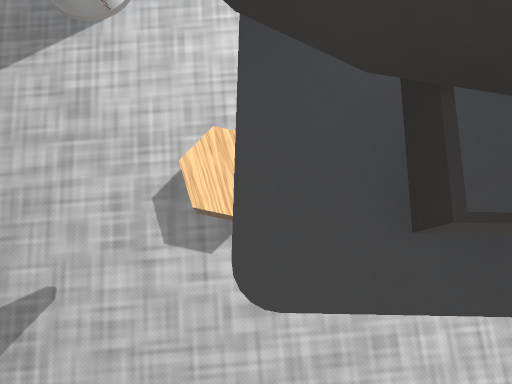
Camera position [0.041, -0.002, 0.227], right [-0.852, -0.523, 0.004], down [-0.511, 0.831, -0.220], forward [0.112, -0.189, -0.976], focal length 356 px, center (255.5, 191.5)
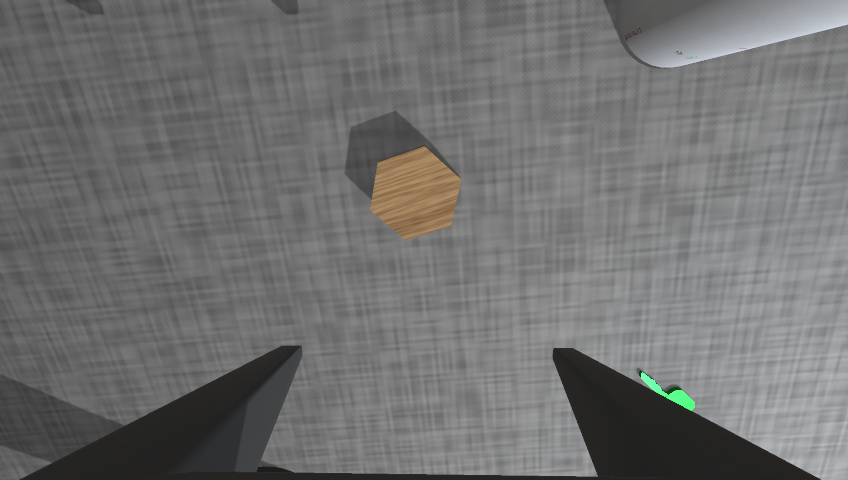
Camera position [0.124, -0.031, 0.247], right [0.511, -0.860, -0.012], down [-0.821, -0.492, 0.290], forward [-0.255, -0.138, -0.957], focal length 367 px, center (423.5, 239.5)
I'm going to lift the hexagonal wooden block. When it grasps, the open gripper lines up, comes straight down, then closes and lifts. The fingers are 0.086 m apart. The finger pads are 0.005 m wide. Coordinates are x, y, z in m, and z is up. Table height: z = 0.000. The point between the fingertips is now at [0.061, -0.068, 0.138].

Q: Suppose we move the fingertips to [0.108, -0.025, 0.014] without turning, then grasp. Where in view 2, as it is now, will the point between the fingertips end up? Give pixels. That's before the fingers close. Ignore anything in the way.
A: [407, 146]

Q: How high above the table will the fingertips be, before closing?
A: 0.014 m

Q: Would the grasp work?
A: No.

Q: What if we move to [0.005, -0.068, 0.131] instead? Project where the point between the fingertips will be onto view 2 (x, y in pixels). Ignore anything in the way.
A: [356, 444]

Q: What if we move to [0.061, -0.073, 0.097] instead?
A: [437, 303]

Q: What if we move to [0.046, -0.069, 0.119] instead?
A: [411, 351]

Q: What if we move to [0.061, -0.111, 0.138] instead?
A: [530, 405]

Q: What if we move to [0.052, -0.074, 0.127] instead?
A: [428, 359]

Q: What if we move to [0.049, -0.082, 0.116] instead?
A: [439, 357]

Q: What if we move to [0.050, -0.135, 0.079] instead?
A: [524, 358]

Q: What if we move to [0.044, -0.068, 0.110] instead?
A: [406, 343]
